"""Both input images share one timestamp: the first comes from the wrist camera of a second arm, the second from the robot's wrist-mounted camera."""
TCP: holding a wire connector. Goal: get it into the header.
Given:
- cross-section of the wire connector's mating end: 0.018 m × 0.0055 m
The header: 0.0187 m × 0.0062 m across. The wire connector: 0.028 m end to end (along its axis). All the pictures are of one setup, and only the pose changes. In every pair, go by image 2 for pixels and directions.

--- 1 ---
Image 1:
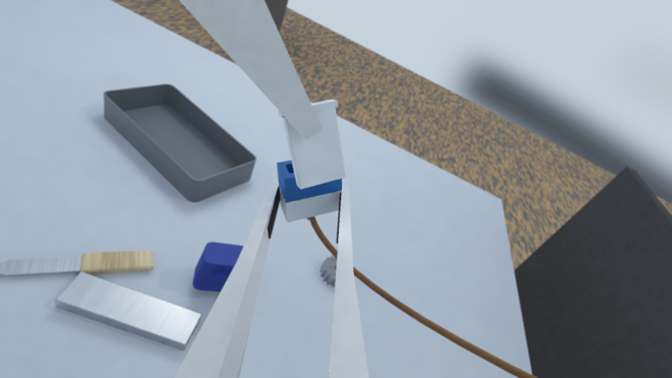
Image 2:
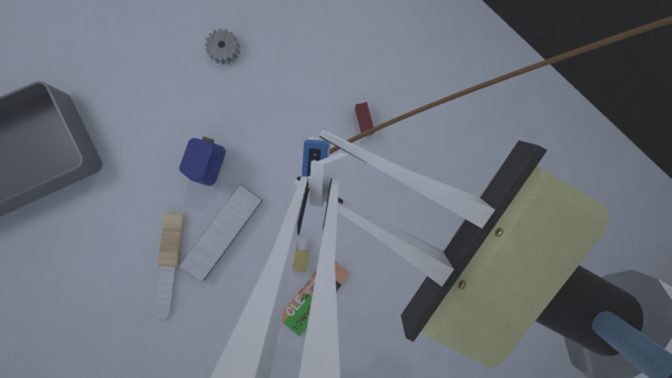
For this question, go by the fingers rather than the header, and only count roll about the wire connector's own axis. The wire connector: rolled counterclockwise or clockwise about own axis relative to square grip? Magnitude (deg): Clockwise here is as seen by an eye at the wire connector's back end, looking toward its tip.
1 degree counterclockwise

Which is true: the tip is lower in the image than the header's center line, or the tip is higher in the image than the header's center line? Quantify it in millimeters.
1.5 mm lower

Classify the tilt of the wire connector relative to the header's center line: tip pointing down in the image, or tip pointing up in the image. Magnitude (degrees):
2 degrees up

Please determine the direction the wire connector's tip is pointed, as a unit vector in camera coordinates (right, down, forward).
[0.41, -0.25, 0.88]

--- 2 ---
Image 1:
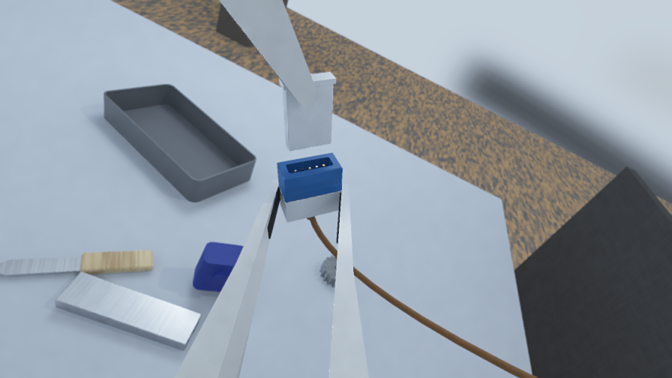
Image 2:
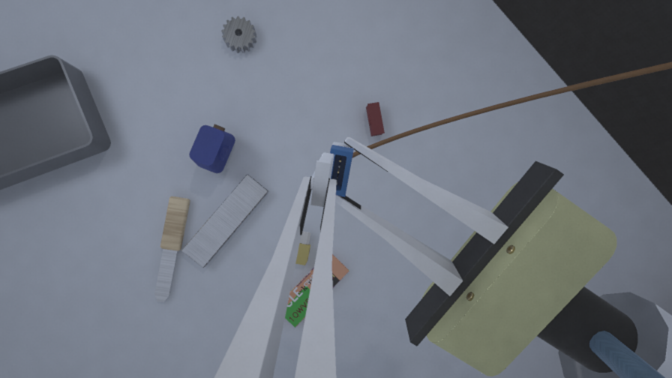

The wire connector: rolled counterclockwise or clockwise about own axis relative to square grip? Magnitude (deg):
4 degrees clockwise

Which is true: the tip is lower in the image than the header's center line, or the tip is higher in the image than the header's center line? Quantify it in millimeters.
2.4 mm higher

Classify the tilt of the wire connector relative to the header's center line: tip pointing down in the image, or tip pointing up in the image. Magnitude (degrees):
0 degrees

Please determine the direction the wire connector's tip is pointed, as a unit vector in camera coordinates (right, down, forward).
[0.05, -0.26, 0.97]

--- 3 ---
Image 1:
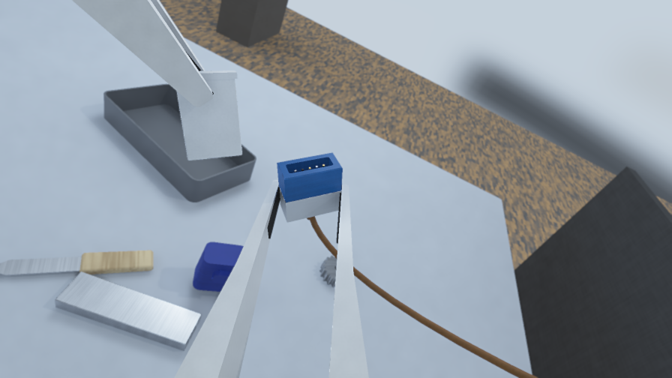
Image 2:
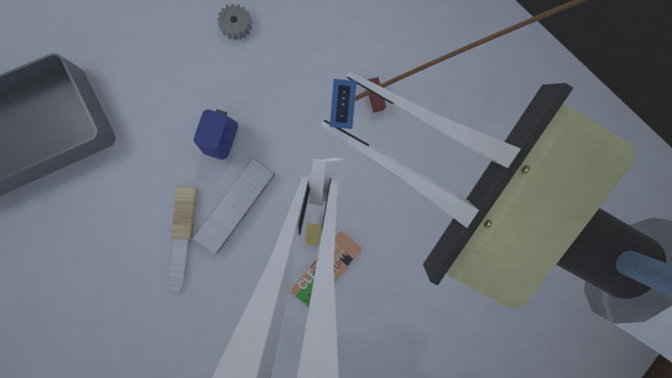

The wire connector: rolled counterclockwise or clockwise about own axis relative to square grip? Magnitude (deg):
1 degree clockwise

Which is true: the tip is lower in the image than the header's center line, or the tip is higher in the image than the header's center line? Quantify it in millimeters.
34.9 mm lower

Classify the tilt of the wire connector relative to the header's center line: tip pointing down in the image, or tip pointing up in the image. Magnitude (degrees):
6 degrees down

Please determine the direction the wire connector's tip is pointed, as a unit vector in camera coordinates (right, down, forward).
[0.31, -0.13, 0.94]
